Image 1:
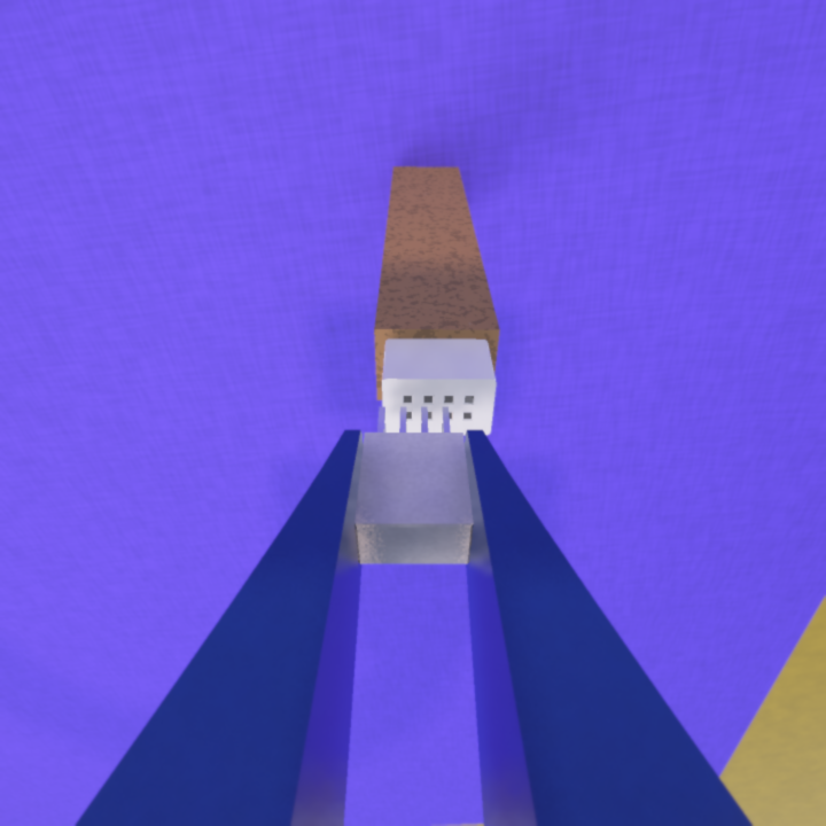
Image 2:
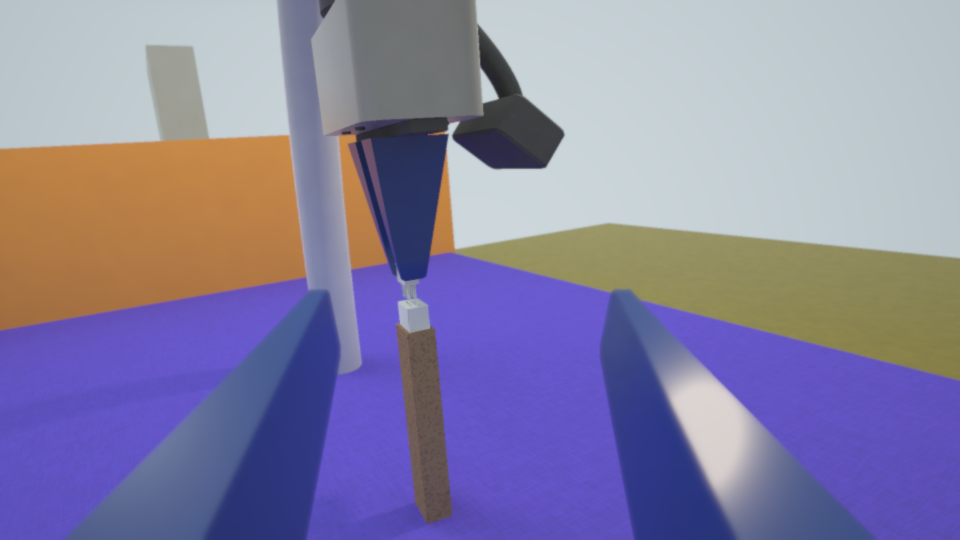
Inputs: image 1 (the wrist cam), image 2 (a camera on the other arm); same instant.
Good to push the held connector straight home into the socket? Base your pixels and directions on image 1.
Not yet. Shift the held connector 4.2 mm to the right. Then slide it straight in.
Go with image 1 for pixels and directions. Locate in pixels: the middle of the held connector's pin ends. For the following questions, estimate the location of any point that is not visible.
x=413, y=417
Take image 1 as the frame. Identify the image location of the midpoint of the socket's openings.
x=438, y=408
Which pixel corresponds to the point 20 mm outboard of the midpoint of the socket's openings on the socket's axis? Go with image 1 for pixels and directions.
x=442, y=491
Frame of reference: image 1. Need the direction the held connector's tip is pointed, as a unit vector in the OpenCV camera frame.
[0.00, -0.61, 0.79]
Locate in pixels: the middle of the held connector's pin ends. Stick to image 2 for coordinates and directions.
x=409, y=297
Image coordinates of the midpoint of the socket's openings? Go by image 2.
x=412, y=303
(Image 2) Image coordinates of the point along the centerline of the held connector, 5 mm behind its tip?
x=408, y=289
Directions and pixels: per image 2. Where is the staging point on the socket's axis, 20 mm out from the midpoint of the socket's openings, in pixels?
x=409, y=268
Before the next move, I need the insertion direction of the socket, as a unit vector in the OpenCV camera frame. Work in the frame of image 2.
[0.07, 0.97, 0.22]
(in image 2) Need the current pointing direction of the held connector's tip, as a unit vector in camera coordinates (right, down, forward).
[0.07, 0.97, 0.22]
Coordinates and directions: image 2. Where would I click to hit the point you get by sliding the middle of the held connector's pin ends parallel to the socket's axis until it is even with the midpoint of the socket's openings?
x=410, y=301
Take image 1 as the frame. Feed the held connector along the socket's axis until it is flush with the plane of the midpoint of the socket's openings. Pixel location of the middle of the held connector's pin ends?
x=413, y=408
